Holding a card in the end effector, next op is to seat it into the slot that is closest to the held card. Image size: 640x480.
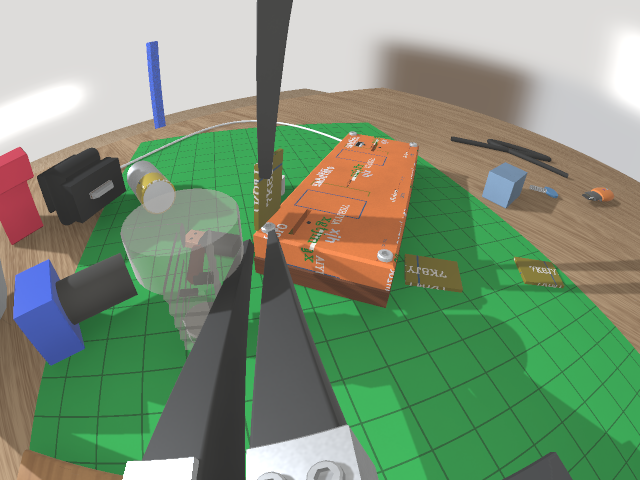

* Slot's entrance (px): (300, 221)
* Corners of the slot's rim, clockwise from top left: (307, 209), (312, 210), (293, 234), (288, 233)
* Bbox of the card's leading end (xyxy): [254, 207, 280, 231]
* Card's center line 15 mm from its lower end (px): (268, 190)
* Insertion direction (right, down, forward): [-0.05, 0.81, 0.59]
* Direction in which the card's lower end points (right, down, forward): [-0.10, 0.82, 0.57]
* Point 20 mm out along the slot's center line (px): (301, 184)
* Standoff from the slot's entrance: 3 mm
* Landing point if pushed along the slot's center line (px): (268, 224)

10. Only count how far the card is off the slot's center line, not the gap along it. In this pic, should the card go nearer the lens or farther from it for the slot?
Farther

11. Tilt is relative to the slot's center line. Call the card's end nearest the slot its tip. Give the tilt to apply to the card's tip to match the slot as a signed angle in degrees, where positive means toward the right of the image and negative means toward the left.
+3°

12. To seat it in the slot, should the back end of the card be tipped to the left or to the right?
left

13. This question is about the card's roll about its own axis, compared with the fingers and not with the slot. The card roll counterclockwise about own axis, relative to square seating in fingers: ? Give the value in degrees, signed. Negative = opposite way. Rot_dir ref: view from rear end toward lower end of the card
-26
